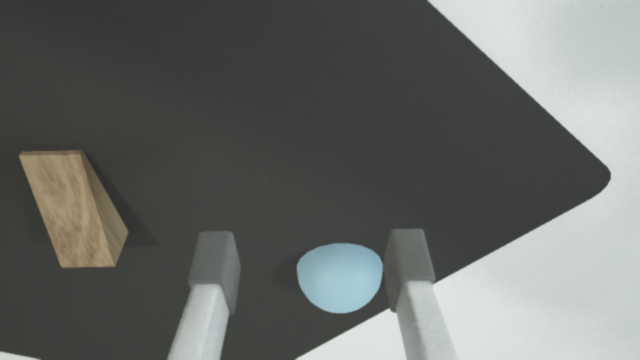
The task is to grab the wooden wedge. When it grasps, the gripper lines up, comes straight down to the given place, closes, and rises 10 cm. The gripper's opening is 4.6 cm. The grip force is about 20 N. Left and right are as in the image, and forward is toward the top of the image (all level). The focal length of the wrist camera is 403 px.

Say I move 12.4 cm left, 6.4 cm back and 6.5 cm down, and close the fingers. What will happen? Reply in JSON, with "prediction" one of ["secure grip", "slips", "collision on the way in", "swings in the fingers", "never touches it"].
{"prediction": "secure grip"}

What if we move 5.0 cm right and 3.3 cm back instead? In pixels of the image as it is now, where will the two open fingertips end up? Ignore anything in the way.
(386, 299) and (509, 297)

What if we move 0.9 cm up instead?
(233, 274) and (390, 272)

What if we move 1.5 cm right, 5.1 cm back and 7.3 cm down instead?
(297, 189) and (384, 188)
